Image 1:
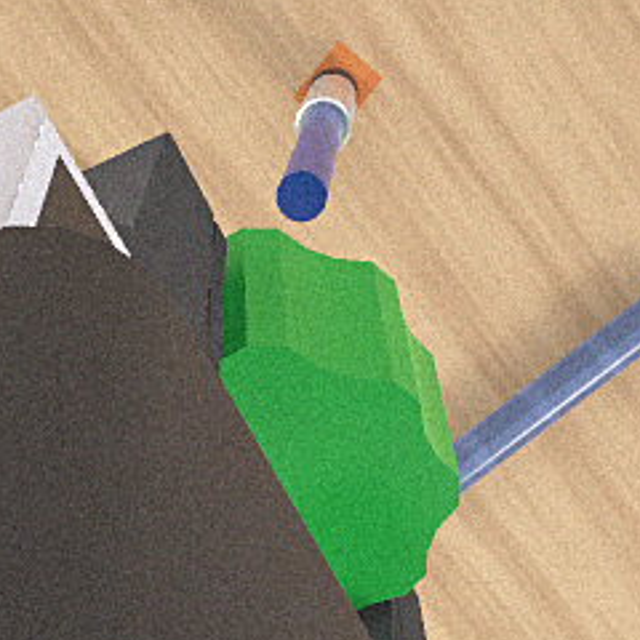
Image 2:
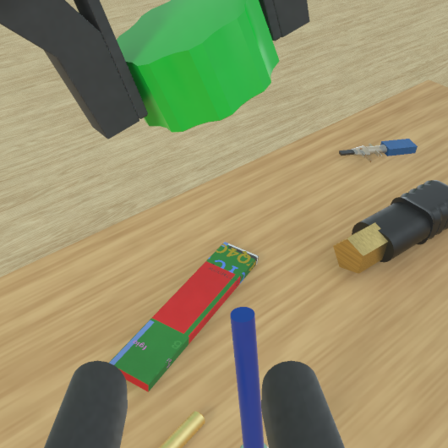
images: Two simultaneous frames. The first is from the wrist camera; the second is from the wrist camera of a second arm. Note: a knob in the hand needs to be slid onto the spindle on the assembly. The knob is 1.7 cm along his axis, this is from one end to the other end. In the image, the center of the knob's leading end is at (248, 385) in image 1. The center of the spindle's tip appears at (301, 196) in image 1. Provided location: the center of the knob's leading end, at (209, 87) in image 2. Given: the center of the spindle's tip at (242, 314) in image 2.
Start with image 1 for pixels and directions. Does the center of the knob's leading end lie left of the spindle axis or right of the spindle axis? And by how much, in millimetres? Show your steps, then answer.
Leading end at (248, 385), spindle at (301, 196)
Gap along the axis ≈ 68.6 mm
Pushed straight on, it lands at (298, 218)
Its miss has a component of 2.0 px left
Scale that way ≈ 6.99 px/mm
Offset = 2.0 / 6.99 = 0.3 mm
=> Left, 0.3 mm

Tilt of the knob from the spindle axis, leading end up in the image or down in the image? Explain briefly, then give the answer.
Leading end at (248, 385)
10 mm back along its center line: (251, 456)
If it were straight, that would be at (236, 426)
The difference has a component of 31.6 px down in the image
At about 10.6 px/mm, that's 31.6 / 10.6 = 3.0 mm
Its back end leans asin(3.0 / 10) = 17° that way, so its leading end points up in the image
=> Up

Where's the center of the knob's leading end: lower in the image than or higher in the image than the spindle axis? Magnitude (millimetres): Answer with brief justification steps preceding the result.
Leading end at (248, 385), spindle at (301, 196)
Gap along the axis ≈ 68.6 mm
Pushed straight on, it lands at (298, 218)
Its miss has a component of 21.4 px down in the image
Scale that way ≈ 6.98 px/mm
Offset = 21.4 / 6.98 = 3.1 mm
=> Lower, 3.1 mm

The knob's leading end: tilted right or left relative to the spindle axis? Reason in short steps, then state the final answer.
Leading end at (248, 385)
10 mm back along its center line: (251, 456)
If it were straight, that would be at (236, 426)
The difference has a component of 14.8 px right
At about 11.49 px/mm, that's 14.8 / 11.49 = 1.3 mm
Its back end leans asin(1.3 / 10) = 7° that way, so its leading end points left
=> Left

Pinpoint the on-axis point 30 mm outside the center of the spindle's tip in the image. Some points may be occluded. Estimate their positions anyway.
(285, 249)

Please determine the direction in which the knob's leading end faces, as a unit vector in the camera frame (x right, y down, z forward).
[0.01, -0.67, 0.74]

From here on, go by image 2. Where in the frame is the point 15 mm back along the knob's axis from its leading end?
(184, 29)

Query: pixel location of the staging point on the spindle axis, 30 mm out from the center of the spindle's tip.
(235, 227)

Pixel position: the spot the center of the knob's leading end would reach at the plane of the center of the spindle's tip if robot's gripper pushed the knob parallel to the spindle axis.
(232, 314)
